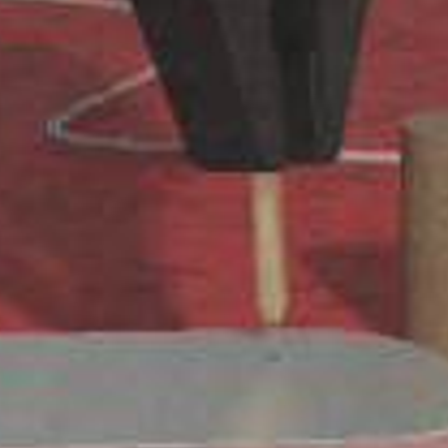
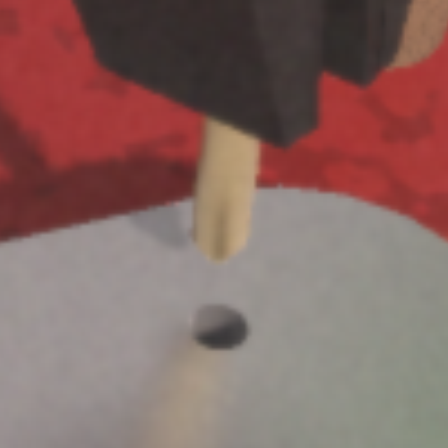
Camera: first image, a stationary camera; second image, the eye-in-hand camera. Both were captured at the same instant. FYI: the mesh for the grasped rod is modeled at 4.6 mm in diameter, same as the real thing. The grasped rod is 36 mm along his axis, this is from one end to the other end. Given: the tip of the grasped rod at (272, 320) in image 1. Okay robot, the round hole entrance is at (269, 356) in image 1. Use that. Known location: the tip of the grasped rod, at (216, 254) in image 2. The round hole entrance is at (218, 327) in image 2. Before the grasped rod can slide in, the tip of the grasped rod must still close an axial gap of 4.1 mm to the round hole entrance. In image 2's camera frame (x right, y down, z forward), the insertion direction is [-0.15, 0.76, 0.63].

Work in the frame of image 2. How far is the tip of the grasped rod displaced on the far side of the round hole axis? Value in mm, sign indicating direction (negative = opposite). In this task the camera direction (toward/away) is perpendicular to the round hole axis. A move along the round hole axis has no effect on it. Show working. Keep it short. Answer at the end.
Image 2: leading end at (216, 254), round hole at (218, 327)
Image 1: leading end at (272, 320), round hole at (269, 356)
Let g be the gap along the axis, d the offset away from image 2's camera, and s the offset to the right in image 2
s ≈ -1.4 mm
In image 2 it looks 5.8 mm out along the axis: 0.65 g + 0.76 d + 0.01 s = 5.8
In image 1 it looks 5.2 mm out along the axis: 0.96 g + 0.26 d - 0.1 s = 5.2
Solving: g = 4.2 mm, d = 4.1 mm
So: 4.1
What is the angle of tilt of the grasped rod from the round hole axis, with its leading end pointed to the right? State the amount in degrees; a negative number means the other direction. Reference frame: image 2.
3
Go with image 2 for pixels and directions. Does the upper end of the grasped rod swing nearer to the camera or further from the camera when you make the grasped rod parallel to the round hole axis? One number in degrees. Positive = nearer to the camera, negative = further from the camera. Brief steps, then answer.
If it were straight, the grasped rod would be seen about 43° from end-on
It's seen about 37° from end-on
Its upper end leans 43 - 37 = 6° nearer to the camera, so its leading end points further from the camera
So: -6
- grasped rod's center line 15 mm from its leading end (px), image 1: (267, 221)
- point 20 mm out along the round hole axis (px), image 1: (275, 220)
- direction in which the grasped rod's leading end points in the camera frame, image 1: [0.03, 0.91, 0.40]
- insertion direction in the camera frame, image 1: [-0.05, 0.95, 0.32]
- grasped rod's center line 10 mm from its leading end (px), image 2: (226, 177)
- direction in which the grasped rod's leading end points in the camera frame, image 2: [-0.08, 0.70, 0.71]
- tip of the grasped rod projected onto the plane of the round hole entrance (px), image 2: (210, 287)
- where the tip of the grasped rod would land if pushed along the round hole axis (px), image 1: (271, 348)
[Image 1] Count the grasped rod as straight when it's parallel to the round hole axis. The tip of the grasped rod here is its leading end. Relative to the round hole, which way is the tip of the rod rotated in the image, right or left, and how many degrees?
Right, 5 degrees
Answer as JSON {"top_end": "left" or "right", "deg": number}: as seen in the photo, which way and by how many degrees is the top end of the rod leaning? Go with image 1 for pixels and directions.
{"top_end": "left", "deg": 5}
